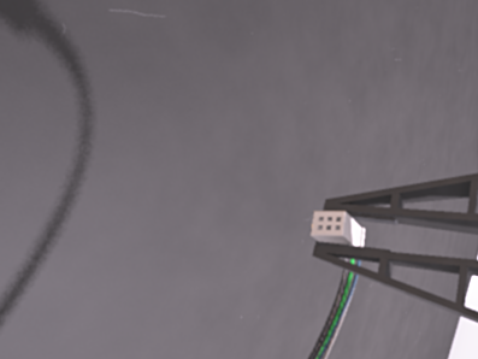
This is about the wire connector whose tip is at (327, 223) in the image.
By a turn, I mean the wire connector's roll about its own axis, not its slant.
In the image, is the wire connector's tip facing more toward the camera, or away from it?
Toward
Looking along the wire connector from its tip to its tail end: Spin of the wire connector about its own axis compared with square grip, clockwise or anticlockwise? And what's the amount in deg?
Anticlockwise, 6°
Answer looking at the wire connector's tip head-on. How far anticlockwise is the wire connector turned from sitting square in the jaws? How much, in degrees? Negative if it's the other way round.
6
